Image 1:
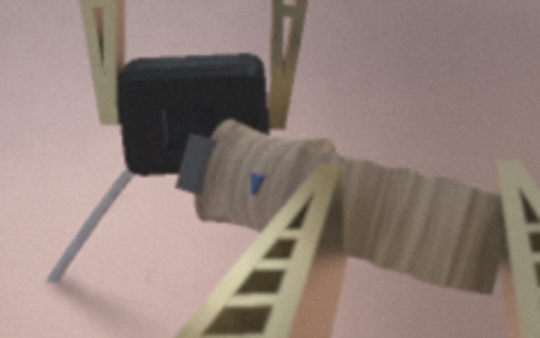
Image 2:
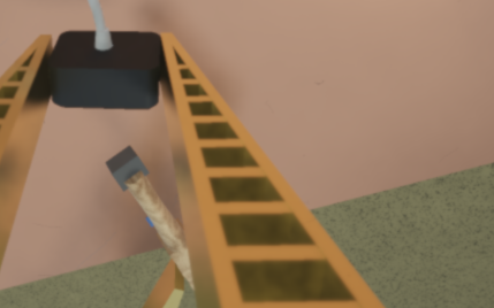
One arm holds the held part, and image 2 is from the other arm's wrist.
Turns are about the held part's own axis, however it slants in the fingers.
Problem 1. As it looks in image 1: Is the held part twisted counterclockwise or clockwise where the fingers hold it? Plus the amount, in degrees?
clockwise, 22.3 degrees

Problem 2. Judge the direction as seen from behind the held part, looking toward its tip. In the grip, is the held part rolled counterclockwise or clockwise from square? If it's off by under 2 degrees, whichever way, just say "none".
clockwise

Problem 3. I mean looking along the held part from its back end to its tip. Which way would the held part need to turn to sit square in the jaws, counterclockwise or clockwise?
counterclockwise

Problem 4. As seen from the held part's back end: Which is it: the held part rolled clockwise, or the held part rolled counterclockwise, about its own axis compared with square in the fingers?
clockwise
